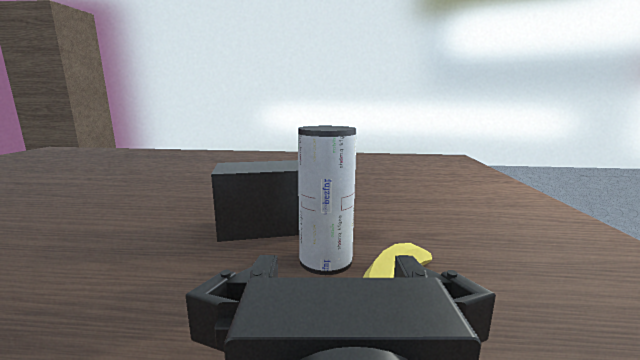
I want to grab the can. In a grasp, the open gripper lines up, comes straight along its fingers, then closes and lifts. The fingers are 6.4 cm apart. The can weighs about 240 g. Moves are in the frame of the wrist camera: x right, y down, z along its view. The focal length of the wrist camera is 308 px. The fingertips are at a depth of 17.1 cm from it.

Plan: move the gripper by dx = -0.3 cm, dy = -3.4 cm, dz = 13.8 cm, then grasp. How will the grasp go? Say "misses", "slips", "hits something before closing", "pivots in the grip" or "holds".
holds

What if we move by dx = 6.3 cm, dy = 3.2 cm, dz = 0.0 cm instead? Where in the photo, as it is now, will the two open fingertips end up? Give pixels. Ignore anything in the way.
(391, 330) and (507, 330)

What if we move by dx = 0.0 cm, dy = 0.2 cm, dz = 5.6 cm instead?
(288, 252) and (375, 252)

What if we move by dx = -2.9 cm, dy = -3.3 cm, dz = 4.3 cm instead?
(244, 205) and (336, 206)

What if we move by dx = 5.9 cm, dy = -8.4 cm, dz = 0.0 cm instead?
(384, 121) and (499, 121)

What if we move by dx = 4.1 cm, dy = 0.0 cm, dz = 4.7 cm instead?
(344, 252) and (435, 252)

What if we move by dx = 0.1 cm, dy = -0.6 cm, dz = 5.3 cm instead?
(289, 242) and (377, 242)

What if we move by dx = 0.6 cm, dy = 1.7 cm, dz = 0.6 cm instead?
(289, 299) and (401, 299)

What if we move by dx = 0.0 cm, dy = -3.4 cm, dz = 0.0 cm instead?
(278, 211) and (393, 211)
